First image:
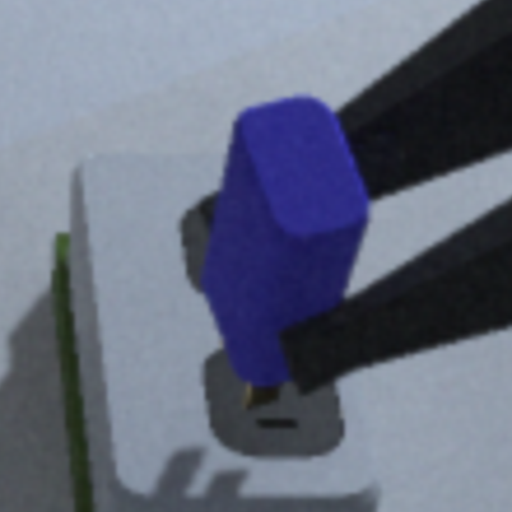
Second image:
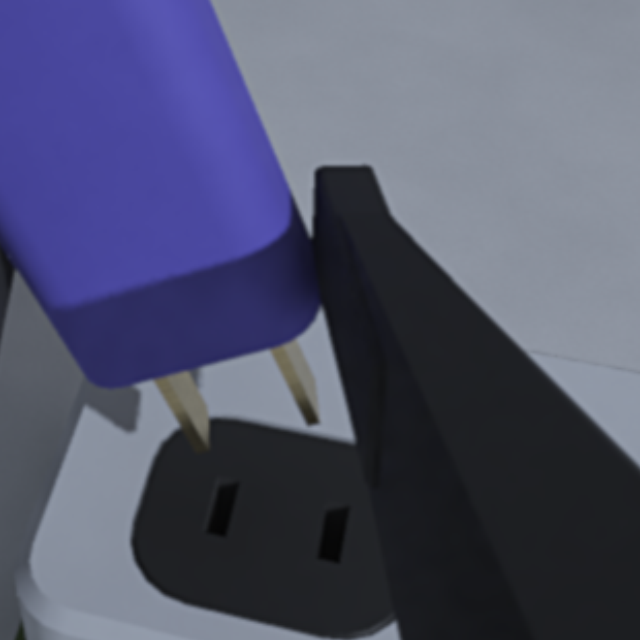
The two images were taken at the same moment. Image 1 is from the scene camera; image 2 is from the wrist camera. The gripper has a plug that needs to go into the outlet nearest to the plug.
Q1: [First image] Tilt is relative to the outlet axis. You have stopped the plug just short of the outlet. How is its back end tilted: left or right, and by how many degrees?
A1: Right, 4°
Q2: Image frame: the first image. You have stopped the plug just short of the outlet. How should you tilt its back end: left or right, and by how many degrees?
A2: Left, 4°
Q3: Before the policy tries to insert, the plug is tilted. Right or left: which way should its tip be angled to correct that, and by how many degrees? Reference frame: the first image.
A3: Right, 4 degrees
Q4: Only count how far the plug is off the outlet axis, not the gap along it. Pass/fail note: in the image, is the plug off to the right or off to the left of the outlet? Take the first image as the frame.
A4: Off to the left
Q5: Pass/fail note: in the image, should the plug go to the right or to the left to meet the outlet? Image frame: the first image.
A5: To the right
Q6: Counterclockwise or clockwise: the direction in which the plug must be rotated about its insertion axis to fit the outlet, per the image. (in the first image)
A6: clockwise
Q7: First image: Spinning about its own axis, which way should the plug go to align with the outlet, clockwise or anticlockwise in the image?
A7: It should go clockwise.
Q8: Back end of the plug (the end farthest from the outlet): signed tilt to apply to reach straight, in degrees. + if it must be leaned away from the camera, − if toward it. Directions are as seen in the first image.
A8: 21°
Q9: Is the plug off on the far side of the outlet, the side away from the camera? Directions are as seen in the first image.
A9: No
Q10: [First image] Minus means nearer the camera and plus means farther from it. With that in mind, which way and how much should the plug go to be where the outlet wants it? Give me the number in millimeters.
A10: +5.0 mm
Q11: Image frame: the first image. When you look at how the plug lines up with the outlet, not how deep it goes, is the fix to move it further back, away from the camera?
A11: Yes
